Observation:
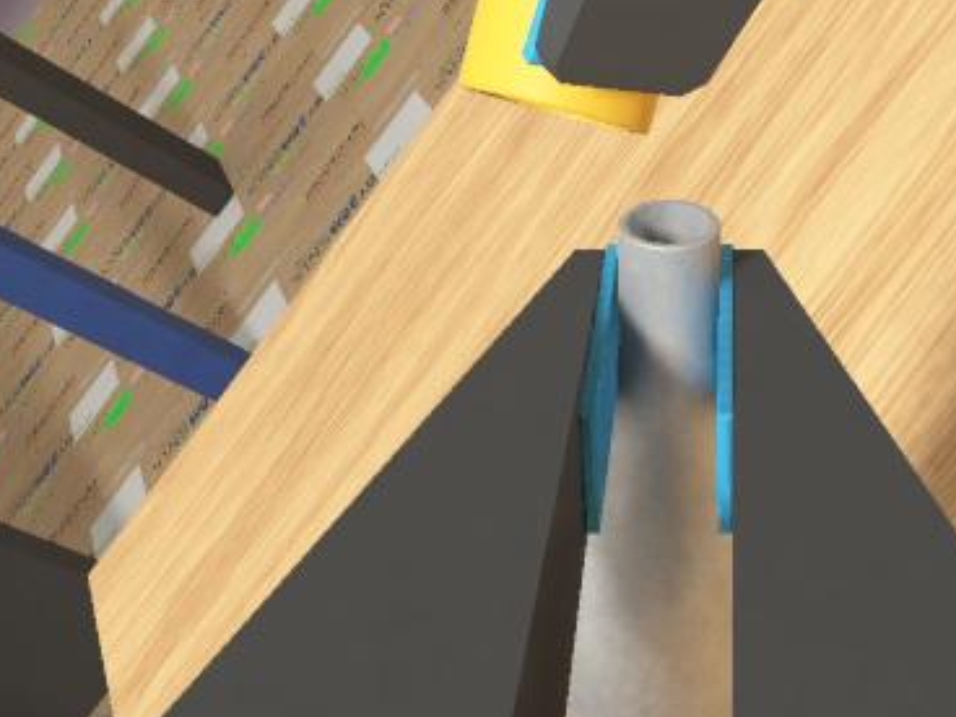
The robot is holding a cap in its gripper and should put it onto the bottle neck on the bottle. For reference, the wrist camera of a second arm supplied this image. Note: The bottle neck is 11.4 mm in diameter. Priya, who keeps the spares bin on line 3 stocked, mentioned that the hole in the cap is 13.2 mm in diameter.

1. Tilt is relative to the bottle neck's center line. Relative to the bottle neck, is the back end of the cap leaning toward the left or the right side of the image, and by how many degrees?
Toward the right side, 15 degrees
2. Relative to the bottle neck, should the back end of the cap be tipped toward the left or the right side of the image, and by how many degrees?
Toward the left side, 15 degrees
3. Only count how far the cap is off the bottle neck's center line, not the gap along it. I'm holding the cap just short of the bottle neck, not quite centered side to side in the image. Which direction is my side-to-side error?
Leftward.
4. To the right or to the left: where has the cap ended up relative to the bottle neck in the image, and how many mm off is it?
To the left, 10.8 mm
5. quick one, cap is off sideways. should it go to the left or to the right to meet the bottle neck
to the right
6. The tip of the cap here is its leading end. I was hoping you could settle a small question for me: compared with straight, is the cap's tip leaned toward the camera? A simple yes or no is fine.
Yes
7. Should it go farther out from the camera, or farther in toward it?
Farther out from the camera, 31.0 mm.
